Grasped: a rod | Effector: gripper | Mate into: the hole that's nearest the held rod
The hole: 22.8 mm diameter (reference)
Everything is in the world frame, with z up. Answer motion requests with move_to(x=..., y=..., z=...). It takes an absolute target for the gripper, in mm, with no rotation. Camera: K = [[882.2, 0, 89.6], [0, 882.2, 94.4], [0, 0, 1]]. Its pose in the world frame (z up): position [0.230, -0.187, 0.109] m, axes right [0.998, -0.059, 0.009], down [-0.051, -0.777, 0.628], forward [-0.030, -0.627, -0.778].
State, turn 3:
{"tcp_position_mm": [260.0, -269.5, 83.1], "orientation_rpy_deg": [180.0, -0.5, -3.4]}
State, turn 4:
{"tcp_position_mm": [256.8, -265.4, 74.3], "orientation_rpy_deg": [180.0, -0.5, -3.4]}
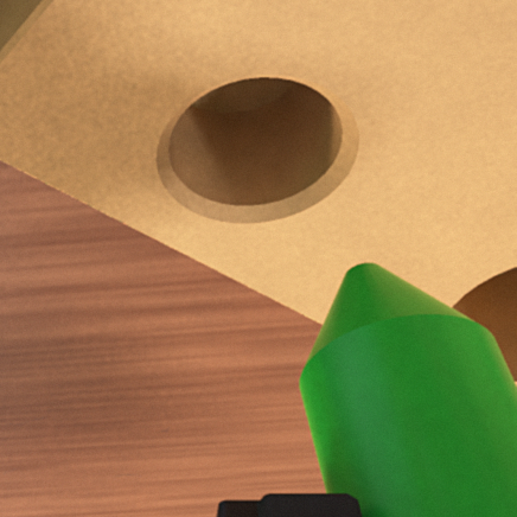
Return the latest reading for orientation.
[180.0, -0.5, -3.4]
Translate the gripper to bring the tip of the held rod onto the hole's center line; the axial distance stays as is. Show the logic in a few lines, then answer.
Now at [256.8, -265.4, 74.3]
Move by [-7.5, -3.6, 0.0]
x: 256.8 - 7.5 = 249.3
y: -265.4 - 3.6 = -269.0
z: 74.3 + 0.0 = 74.3
So: move_to(x=249.3, y=-269.0, z=74.3)
